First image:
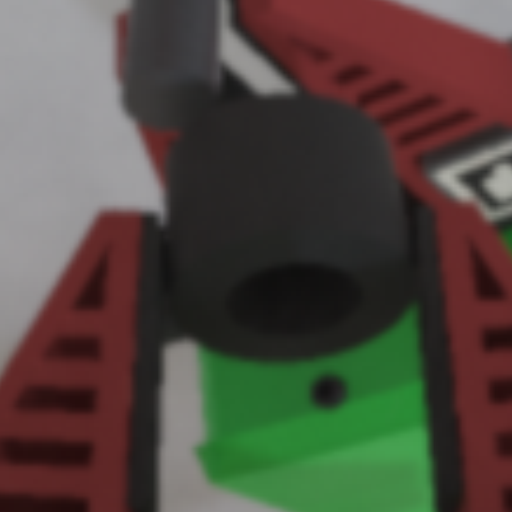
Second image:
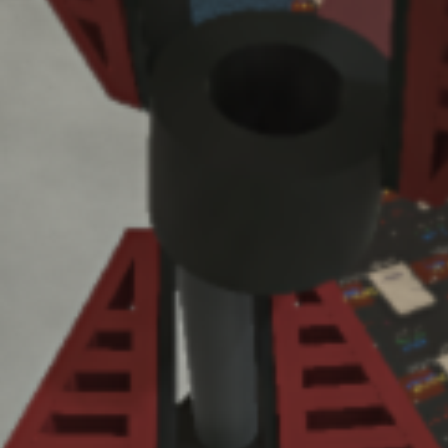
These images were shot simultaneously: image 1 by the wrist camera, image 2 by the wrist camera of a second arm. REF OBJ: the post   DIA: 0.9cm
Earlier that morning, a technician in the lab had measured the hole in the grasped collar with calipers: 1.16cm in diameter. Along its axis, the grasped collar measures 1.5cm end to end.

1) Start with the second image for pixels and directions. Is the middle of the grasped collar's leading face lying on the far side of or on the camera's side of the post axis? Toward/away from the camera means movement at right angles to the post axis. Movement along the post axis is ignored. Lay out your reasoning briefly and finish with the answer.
The second image: leading end at (262, 206), post at (206, 147)
The first image: leading end at (277, 166), post at (169, 102)
Let g be the gap along the axis, d the offset away from the second image's camera, and s the offset to the right in the second image
s ≈ 5.2 mm
In the second image it looks -6.0 mm out along the axis: 0.69 g + 0.73 d - 0.03 s = -6.0
In the first image it looks 5.5 mm out along the axis: 0.77 g - 0.52 d - 0.38 s = 5.5
Solving: g = 2.6 mm, d = -10.5 mm
Final answer: camera's side

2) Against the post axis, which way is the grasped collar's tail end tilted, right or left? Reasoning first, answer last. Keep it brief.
Leading end at (262, 206)
10 mm back along its center line: (271, 132)
If it were straight, that would be at (261, 133)
The difference has a component of 10.7 px right
At about 11.63 px/mm, that's 10.7 / 11.63 = 0.9 mm
Its tail end leans asin(0.9 / 10) = 5° that way, so its leading end points left
Final answer: right

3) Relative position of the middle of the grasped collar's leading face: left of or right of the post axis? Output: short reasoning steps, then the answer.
Leading end at (262, 206), post at (206, 147)
Gap along the axis ≈ 2.6 mm
Pushed straight on, it lands at (262, 223)
Its miss has a component of 52.9 px right
Scale that way ≈ 10.25 px/mm
Offset = 52.9 / 10.25 = 5.2 mm
Final answer: right
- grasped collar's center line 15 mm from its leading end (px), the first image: (293, 296)
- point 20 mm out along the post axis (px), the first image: (158, 286)
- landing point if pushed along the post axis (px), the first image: (277, 144)

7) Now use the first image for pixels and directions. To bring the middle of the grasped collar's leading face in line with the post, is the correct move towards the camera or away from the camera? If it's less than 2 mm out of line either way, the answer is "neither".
towards
